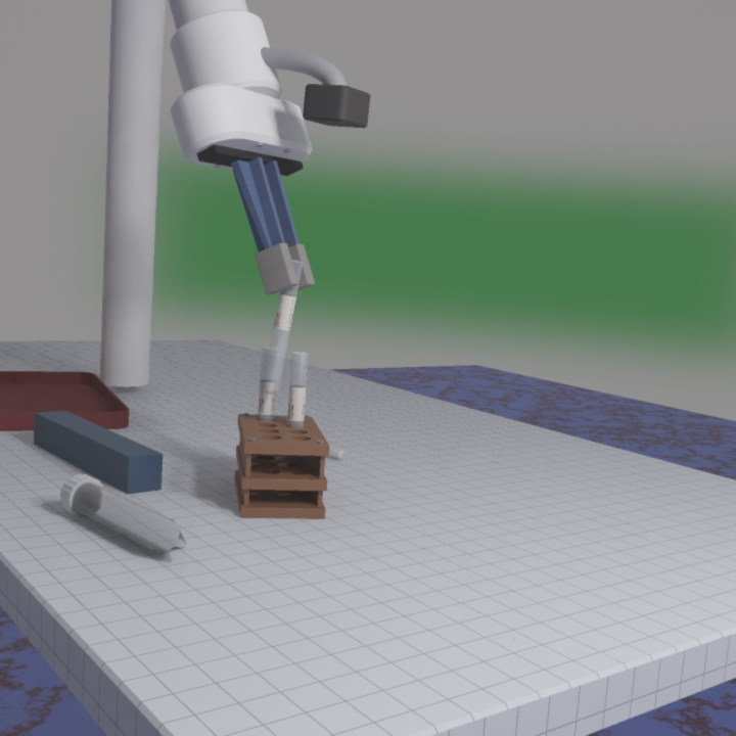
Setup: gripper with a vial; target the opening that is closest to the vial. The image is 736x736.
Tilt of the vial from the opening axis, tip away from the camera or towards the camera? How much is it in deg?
Away, 4°

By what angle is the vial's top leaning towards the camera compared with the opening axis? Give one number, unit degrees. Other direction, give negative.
+4

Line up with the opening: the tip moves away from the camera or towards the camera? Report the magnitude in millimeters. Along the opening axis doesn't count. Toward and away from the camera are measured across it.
Can't tell exactly from this view: probably between 5.0 mm towards and 11.0 mm away. I'd look again from closer, or from another side.

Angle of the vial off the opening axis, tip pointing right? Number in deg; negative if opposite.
-7
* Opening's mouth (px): (267, 425)
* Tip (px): (269, 394)
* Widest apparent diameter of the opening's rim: 19 px
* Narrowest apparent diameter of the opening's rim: 4 px
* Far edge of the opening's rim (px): (267, 423)
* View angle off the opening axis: 78°
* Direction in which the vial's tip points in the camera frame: [-0.20, 0.96, 0.18]
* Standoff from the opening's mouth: 22.7 mm
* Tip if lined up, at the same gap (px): (269, 394)
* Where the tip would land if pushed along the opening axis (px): (267, 425)
